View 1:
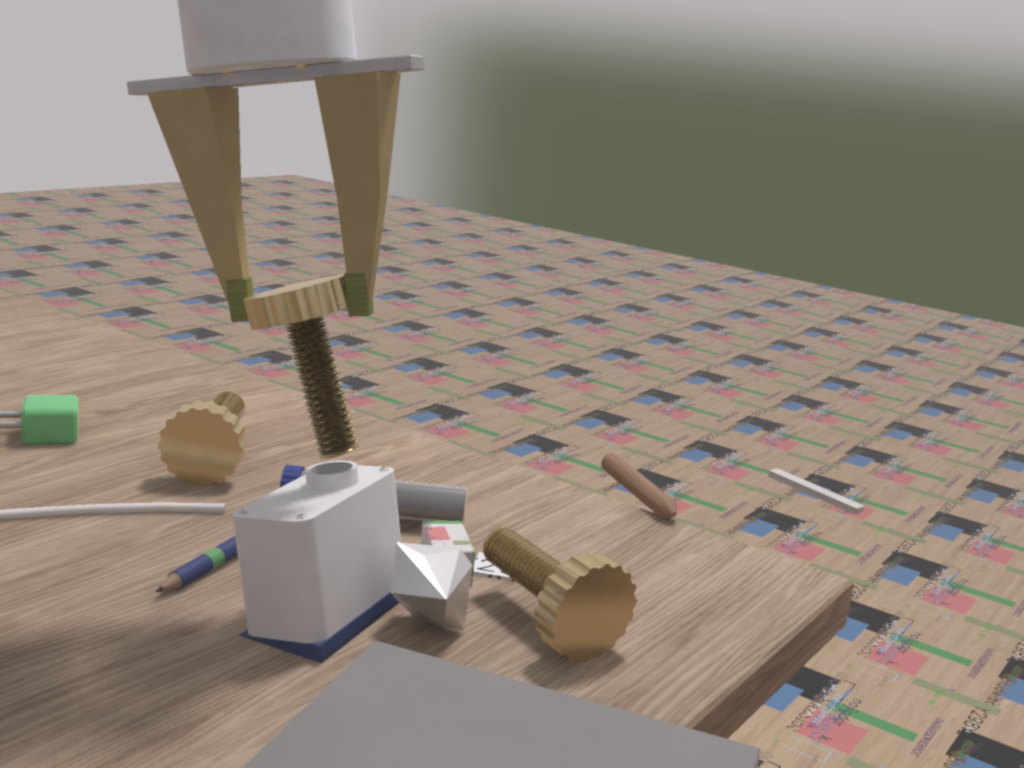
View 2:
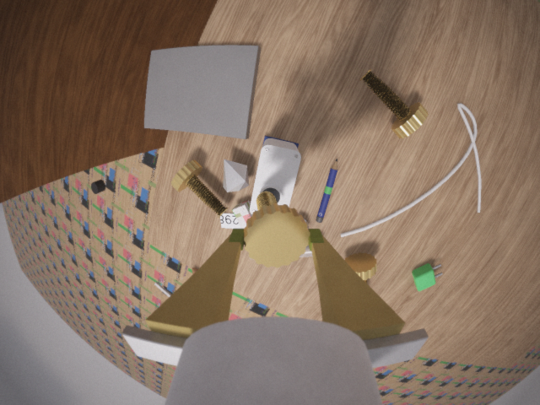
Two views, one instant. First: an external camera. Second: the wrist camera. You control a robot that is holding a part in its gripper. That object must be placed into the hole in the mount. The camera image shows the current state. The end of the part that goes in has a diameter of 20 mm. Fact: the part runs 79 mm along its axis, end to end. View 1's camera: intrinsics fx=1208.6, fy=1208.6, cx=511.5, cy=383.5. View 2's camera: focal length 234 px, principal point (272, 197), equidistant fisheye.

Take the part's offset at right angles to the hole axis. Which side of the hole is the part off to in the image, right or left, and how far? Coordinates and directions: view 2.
Left, 5 mm
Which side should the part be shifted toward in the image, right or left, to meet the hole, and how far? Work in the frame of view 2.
Right, 5 mm
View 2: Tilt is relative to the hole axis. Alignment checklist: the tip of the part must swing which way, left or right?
right
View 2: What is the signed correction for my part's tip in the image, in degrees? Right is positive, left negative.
9°
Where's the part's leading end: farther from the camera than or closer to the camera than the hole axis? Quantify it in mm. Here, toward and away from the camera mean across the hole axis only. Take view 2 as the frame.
1 mm farther
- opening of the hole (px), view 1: (331, 467)
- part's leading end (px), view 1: (339, 452)
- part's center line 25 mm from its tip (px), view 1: (325, 400)
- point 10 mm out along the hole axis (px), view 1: (328, 447)
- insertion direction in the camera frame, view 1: [0.08, 0.97, 0.21]
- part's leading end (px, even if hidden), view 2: (265, 200)
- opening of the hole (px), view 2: (270, 196)
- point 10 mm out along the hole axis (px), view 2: (270, 200)
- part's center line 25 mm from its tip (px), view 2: (268, 210)
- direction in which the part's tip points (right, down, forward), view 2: [-0.13, -0.36, 0.92]
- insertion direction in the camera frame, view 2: [0.02, -0.37, 0.93]
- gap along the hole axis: 7 mm
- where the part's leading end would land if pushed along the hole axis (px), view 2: (266, 197)
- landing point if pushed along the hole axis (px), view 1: (341, 467)
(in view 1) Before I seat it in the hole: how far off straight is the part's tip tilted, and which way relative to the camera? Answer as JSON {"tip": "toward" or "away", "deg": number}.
{"tip": "toward", "deg": 3}
